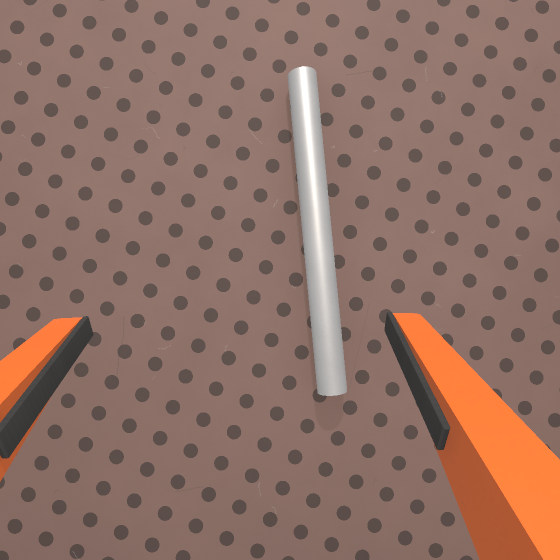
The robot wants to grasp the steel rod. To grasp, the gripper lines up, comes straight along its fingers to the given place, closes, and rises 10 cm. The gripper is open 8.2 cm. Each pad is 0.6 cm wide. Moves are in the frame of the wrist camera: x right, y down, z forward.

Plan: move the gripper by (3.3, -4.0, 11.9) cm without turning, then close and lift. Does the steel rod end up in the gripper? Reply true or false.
true

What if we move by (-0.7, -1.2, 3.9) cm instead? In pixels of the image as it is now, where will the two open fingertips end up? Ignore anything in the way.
(123, 282) and (338, 279)

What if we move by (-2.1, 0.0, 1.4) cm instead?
(48, 319) and (307, 316)

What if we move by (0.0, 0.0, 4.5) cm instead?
(147, 311) and (354, 308)

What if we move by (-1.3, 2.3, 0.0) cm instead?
(43, 407) and (337, 402)
